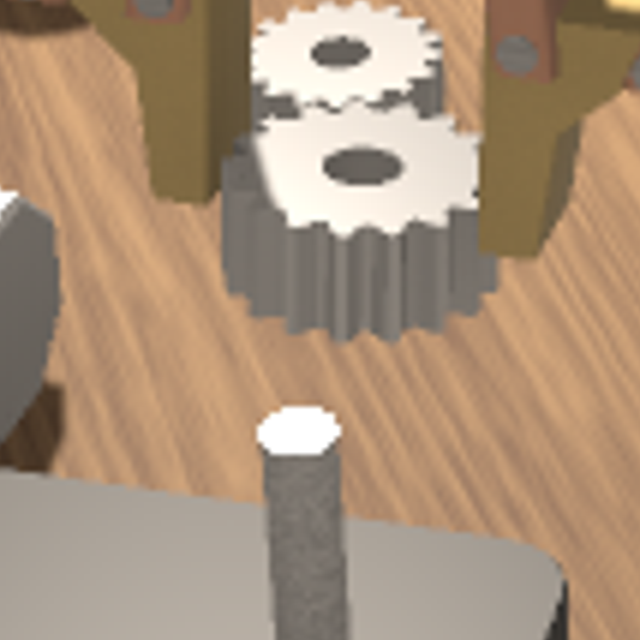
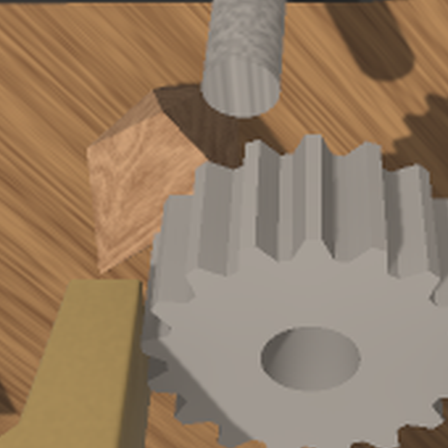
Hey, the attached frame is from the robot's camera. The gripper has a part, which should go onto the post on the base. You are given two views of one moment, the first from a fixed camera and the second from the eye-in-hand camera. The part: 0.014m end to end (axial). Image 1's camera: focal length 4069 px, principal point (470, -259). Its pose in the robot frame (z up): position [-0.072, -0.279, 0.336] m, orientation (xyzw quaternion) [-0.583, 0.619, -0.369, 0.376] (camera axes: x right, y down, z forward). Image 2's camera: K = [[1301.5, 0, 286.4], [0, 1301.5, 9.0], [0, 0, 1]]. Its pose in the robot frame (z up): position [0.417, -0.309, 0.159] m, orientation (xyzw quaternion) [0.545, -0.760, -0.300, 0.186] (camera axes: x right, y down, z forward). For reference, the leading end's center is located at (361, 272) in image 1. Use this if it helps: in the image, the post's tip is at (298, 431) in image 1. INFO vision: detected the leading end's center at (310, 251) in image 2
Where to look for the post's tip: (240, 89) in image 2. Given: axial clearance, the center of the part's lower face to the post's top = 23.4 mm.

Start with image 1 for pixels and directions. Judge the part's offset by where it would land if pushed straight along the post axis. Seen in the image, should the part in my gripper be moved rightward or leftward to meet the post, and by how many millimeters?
Leftward, 8 mm
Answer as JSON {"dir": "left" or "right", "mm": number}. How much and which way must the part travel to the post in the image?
{"dir": "left", "mm": 8}
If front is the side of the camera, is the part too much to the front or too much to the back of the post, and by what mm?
Too much to the front, 3 mm.
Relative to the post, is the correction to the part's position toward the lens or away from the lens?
Away from the lens
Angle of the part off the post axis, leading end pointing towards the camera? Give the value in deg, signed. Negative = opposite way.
+4.0
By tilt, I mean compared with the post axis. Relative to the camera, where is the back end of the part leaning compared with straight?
Away from the camera
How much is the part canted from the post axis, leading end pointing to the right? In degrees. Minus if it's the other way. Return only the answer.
-3.5
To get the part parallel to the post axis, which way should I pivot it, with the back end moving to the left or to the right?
Left
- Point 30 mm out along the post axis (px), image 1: (284, 216)
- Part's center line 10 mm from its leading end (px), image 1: (362, 195)
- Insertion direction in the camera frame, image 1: [0.04, 0.89, 0.45]
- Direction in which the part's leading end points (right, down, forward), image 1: [-0.02, 0.93, 0.38]
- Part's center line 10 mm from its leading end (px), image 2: (310, 328)
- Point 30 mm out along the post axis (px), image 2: (219, 304)
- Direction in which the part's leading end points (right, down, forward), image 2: [0.01, -0.59, 0.81]
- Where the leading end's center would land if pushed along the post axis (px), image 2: (316, 89)
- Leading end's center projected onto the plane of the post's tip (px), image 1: (371, 440)
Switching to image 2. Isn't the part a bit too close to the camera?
Yes
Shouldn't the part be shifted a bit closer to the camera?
No
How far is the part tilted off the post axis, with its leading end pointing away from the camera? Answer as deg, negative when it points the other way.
+5.1
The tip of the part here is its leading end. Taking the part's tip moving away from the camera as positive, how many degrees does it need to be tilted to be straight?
-5.1°
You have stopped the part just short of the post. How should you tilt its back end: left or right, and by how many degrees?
Left, 1.5°
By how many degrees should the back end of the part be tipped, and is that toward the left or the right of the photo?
1.5°, toward the left.
